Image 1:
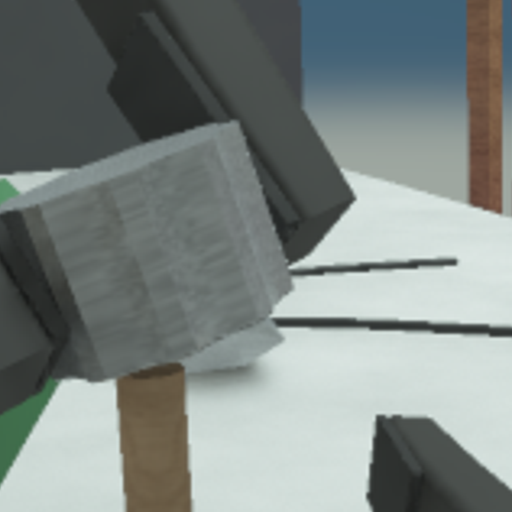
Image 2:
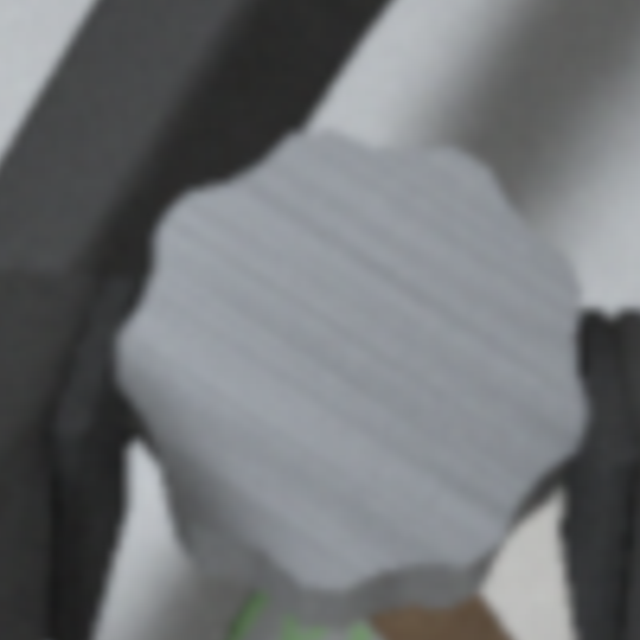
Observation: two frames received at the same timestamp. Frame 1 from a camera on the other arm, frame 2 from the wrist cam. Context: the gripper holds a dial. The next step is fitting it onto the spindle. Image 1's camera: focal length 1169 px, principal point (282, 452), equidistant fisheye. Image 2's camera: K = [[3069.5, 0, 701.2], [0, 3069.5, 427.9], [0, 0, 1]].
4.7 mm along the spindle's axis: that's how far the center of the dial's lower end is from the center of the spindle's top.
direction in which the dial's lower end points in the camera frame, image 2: [-0.12, 0.19, 0.97]
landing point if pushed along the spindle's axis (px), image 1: (174, 379)
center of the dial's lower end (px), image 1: (171, 329)
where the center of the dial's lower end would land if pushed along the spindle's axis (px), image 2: (373, 446)
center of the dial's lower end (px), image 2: (354, 417)
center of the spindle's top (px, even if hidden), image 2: (364, 525)
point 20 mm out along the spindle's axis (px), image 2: (271, 401)
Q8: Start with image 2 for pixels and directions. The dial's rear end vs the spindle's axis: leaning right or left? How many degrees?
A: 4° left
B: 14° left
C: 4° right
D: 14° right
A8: D
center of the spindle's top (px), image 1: (149, 369)
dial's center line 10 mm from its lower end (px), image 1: (133, 227)
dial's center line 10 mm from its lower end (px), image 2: (356, 380)
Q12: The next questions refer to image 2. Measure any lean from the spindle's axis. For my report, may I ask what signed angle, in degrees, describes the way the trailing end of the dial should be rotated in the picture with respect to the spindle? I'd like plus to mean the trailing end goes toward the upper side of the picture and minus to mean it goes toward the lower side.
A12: +9°
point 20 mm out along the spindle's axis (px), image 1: (138, 159)
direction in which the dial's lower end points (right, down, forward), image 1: [0.31, 0.88, 0.35]
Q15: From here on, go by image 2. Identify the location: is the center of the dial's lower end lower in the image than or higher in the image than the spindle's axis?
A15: higher
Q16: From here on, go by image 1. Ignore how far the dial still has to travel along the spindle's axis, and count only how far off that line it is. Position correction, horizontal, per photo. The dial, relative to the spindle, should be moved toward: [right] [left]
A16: Left
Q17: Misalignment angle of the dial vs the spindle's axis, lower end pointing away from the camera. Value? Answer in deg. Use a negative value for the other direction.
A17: 0
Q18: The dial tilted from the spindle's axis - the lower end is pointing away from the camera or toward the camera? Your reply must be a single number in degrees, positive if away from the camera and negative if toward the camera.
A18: 0
